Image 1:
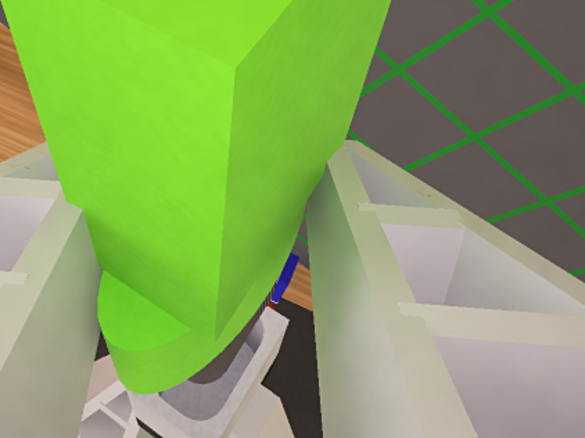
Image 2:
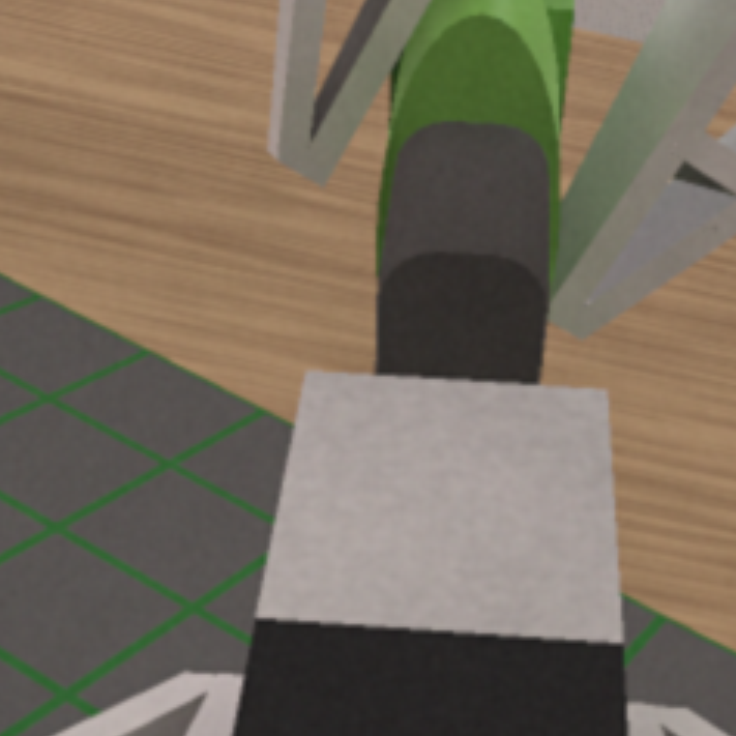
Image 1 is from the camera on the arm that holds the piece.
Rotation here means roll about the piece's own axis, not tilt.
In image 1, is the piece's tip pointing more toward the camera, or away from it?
Away
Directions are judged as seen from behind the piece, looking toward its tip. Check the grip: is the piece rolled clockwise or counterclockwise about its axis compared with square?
Clockwise
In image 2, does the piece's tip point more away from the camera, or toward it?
Toward
